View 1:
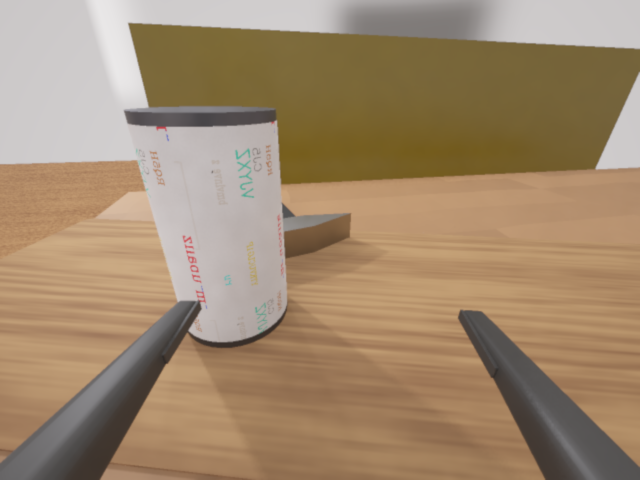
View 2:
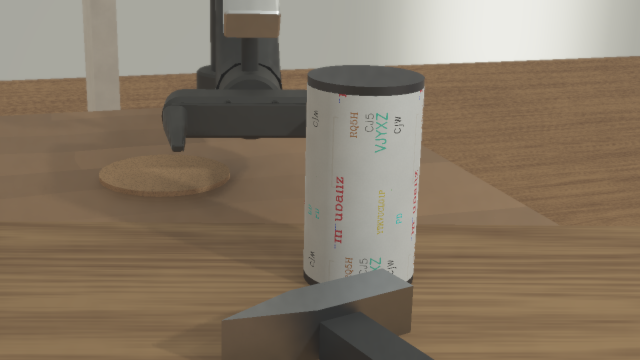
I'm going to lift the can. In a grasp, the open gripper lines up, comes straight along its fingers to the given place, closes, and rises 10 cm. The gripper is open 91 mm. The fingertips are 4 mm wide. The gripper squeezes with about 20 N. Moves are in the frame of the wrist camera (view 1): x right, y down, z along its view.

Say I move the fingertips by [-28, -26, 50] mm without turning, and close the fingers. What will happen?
A finger hits the can on the way in.

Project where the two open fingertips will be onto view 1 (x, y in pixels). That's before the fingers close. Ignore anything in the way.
[189, 235] and [358, 239]
